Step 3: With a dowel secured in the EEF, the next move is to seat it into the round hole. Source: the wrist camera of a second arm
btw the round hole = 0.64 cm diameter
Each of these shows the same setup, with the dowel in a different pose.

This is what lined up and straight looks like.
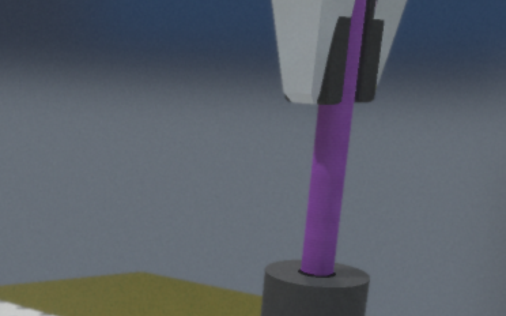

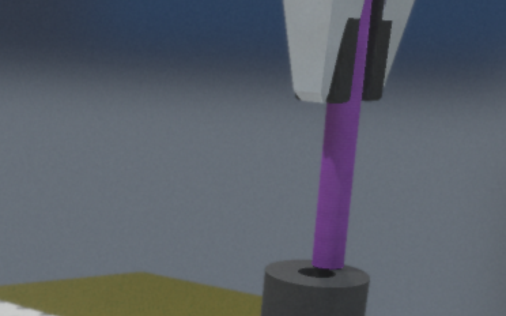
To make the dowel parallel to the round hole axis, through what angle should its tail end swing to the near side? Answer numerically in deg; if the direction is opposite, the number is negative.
+1.4
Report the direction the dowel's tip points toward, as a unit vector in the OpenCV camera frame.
[-0.02, 0.95, 0.31]

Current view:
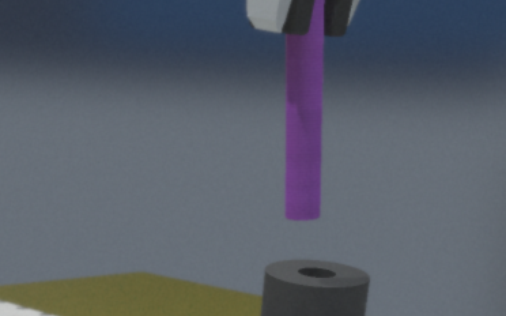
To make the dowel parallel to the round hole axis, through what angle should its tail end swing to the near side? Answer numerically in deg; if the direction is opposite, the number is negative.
+1.7
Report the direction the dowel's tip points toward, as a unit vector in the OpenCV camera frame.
[0.05, 0.96, 0.29]

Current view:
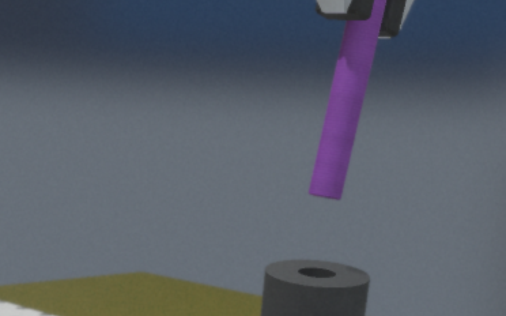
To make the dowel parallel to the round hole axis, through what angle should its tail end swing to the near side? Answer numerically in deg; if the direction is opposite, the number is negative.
+11.1
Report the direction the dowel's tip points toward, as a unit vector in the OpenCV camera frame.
[-0.18, 0.97, 0.18]

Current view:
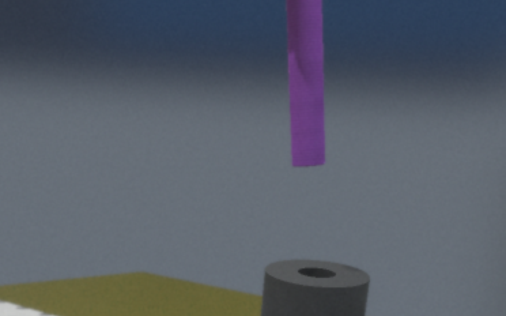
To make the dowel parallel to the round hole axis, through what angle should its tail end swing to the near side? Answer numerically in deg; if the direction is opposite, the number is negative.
+4.1
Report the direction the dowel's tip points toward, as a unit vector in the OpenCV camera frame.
[0.08, 0.97, 0.24]

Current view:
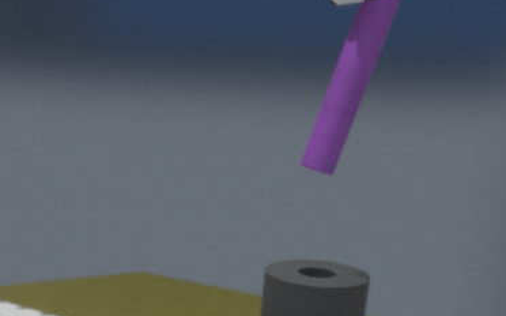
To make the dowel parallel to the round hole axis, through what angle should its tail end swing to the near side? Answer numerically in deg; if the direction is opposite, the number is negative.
+10.1
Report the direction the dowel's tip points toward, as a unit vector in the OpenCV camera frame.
[-0.32, 0.92, 0.22]

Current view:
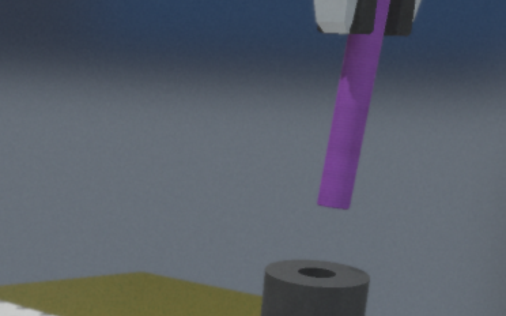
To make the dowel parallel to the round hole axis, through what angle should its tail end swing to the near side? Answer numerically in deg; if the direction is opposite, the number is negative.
+7.7
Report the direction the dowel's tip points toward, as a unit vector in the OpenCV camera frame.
[-0.13, 0.96, 0.23]
